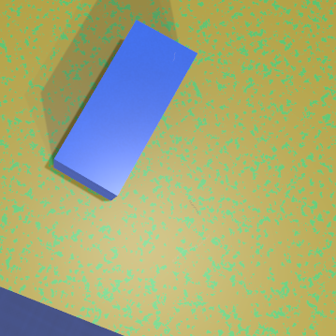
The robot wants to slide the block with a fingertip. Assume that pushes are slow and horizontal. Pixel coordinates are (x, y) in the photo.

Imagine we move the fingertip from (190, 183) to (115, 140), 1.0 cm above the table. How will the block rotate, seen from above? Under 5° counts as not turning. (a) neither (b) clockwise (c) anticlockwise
b
